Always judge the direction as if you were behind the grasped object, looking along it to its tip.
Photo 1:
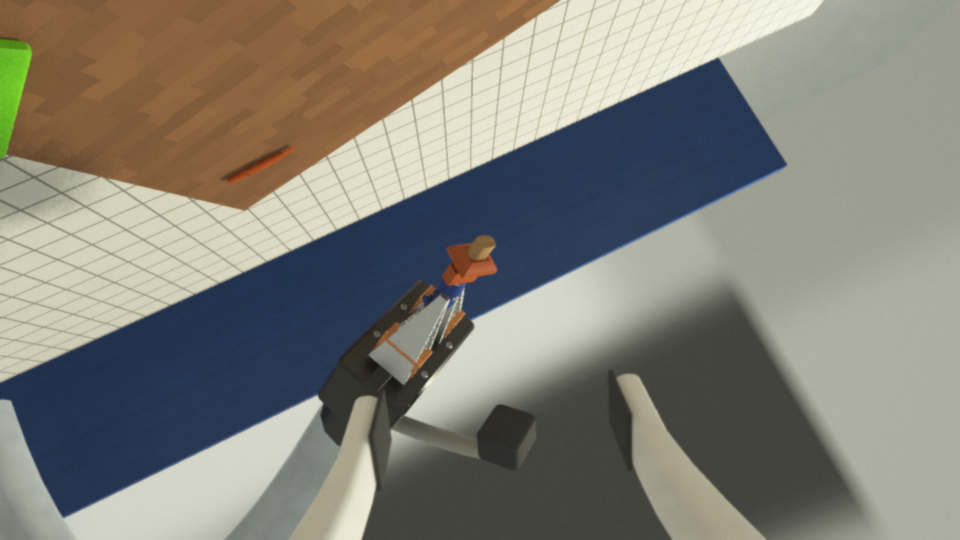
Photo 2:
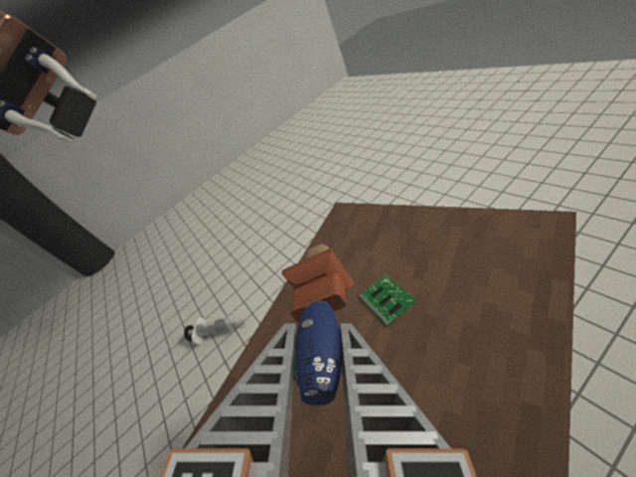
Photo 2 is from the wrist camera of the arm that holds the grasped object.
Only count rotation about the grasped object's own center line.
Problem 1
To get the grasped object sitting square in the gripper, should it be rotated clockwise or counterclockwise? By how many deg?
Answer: Clockwise, 30 degrees
